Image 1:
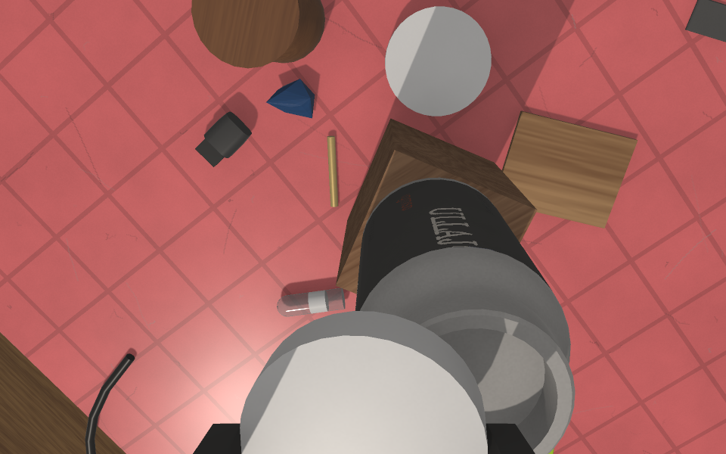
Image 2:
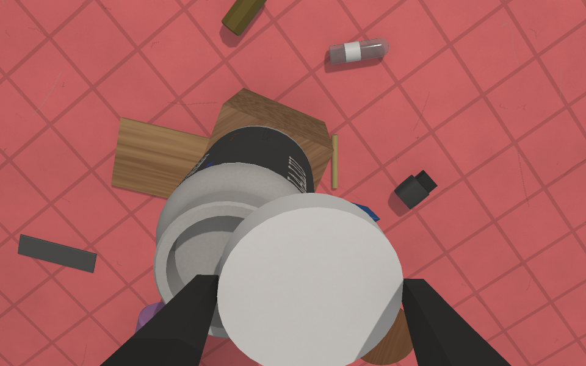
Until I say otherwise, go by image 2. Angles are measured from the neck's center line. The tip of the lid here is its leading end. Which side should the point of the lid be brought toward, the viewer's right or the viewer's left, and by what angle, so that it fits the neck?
The viewer's right, 7°

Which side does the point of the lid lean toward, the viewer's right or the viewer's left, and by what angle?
The viewer's left, 7°

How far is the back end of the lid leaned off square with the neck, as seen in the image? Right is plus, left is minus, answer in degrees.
7°

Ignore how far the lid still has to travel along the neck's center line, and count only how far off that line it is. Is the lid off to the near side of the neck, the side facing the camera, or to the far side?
near

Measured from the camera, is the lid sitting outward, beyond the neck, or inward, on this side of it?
Inward

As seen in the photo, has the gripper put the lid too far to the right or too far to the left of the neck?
It has put it too far to the right.

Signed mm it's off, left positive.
-25.1 mm
